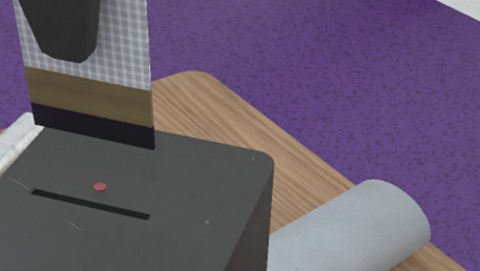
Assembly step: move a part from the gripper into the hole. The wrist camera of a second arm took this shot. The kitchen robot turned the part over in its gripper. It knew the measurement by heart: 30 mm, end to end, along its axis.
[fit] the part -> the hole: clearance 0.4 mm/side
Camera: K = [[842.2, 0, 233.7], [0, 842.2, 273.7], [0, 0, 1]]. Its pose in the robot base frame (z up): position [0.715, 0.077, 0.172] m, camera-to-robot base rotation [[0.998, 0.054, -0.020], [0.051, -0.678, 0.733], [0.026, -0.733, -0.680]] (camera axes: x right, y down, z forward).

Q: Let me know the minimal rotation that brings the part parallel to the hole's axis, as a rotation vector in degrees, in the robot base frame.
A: [-3, 0, 0]
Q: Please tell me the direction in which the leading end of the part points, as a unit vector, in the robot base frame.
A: [0.00, 0.05, -1.00]
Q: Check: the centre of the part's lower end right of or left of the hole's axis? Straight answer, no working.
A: right
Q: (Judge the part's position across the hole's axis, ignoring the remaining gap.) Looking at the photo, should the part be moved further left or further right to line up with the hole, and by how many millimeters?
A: Further left, 1.7 mm
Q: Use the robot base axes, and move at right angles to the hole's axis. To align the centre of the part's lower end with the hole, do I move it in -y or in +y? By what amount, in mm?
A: -y, 0.6 mm
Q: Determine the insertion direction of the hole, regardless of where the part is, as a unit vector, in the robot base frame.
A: [0.00, 0.00, -1.00]
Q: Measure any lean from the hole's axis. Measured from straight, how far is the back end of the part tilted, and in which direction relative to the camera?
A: 3°, toward the camera
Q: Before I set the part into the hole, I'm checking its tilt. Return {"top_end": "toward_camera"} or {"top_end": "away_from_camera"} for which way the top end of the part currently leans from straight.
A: {"top_end": "toward_camera"}
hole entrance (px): (89, 202)
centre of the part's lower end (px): (94, 136)
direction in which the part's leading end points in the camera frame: [-0.02, 0.70, 0.72]
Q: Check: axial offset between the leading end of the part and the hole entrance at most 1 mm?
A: no
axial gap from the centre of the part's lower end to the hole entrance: 12.0 mm
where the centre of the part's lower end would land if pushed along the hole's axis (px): (100, 201)
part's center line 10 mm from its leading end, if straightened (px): (87, 74)
